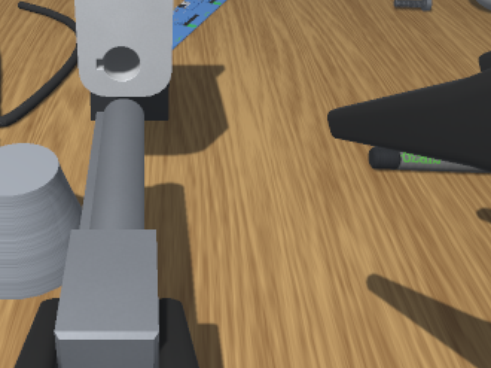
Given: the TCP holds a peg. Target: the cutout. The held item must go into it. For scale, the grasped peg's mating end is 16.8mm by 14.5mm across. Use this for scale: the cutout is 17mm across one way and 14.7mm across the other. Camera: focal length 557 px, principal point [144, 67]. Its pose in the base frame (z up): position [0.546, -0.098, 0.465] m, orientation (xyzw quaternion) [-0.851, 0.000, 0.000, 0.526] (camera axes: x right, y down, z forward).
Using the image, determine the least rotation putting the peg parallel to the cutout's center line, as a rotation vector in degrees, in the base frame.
[0, 0, 0]
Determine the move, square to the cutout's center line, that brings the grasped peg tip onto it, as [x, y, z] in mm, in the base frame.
[-1.6, 0.0, 7.9]
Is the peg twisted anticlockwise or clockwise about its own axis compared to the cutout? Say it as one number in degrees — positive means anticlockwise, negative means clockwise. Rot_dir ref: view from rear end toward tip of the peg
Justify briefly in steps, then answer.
Across its tip, its midline runs from [103, 115] to [144, 115]
Matched to the cutout, that would run from [103, 115] to [144, 115]
So it's rolled about 0°
So: 0
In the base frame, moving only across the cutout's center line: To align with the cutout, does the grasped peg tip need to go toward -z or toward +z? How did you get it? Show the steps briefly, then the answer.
Move to the right ≈ -2.3 mm, along [1.00, 0.00, -0.08]
Move away from the viewer ≈ -7.7 mm, along [-0.08, 0.00, -1.00]
z: -2.3 × -0.08 + -7.7 × -1.0 = 7.9 mm
So: +z
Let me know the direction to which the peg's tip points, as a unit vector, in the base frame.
[0.00, 1.00, 0.00]
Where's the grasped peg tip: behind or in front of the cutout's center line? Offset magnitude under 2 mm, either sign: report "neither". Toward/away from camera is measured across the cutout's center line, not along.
Behind
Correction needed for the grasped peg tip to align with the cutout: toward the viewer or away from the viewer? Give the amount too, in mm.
Toward, 7.7 mm
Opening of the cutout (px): [121, 64]
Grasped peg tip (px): [123, 115]
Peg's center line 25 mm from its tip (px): [121, 156]
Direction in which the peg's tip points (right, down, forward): [0.00, -0.45, 0.89]
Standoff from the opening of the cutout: 25.0 mm
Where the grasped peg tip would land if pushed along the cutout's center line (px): [125, 81]
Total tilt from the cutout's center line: 0°
